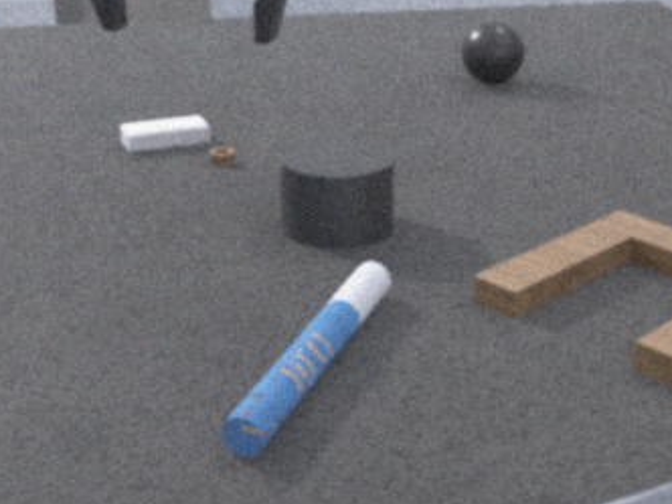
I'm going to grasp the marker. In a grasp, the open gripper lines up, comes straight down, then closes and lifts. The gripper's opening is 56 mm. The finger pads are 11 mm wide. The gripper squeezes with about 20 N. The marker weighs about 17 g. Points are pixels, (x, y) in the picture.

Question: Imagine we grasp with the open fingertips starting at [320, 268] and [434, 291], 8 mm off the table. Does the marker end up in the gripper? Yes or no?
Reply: Yes
